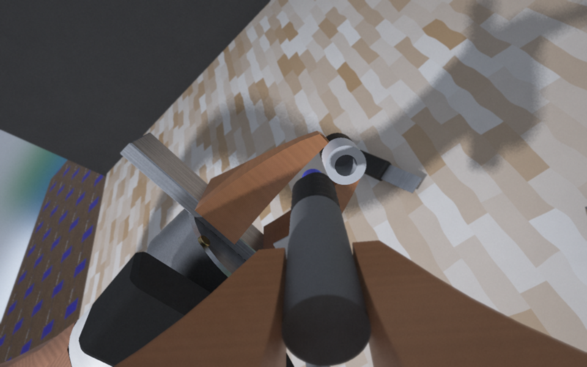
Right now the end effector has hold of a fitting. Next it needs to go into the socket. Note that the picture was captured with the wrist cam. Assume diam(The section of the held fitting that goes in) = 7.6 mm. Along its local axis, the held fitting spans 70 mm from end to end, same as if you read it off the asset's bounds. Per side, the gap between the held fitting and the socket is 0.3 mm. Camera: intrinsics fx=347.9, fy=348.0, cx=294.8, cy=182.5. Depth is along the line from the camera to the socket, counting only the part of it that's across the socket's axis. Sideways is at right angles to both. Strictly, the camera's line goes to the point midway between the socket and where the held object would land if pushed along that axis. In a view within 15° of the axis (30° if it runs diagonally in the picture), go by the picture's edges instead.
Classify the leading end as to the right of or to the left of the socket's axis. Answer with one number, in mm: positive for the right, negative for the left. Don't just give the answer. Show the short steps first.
Leading end at [312, 179], socket at [345, 165]
Gap along the axis ≈ 10.0 mm
Pushed straight in, it lands at [310, 170]
Its miss has a component of 34.4 px to the left
Scale that way ≈ 2.75 px/mm
Offset = 34.4 / 2.75 = 12.5 mm
So: -12.5

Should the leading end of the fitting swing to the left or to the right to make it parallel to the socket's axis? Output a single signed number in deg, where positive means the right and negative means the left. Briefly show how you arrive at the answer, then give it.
Leading end at [312, 179]
50 mm back along its center line: [319, 259]
If it were straight, that would be at [332, 258]
The difference has a component of 12.1 px to the left
At about 4.89 px/mm, that's 12.1 / 4.89 = 2.5 mm
Its tail end leans asin(2.5 / 50) = 3° that way, so its leading end points to the right
So: -3
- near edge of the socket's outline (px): [341, 155]
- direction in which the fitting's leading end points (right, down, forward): [0.02, -0.34, 0.94]
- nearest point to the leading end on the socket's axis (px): [350, 174]
